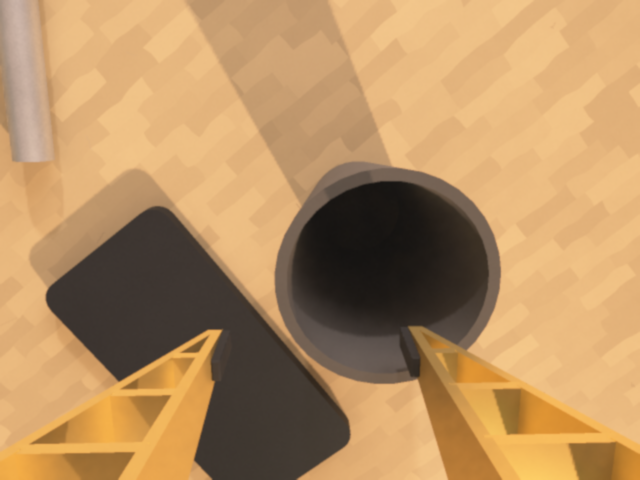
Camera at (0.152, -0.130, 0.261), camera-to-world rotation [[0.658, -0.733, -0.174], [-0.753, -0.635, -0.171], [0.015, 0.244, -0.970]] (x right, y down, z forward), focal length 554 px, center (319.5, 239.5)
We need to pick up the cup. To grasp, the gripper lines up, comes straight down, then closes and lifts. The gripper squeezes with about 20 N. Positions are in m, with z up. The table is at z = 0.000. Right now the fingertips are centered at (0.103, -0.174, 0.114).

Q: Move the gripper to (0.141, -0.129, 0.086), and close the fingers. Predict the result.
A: The fingers miss it, and close on air.

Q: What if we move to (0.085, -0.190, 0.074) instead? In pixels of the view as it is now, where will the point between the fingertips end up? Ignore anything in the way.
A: (318, 352)

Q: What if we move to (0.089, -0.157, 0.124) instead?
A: (236, 351)
